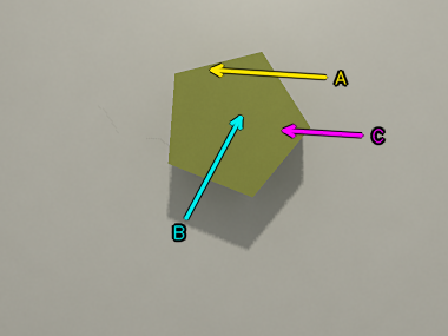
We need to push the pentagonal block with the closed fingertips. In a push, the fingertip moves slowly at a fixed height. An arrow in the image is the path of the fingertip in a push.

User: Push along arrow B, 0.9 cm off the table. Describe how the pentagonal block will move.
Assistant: It slides along with almost no turn.
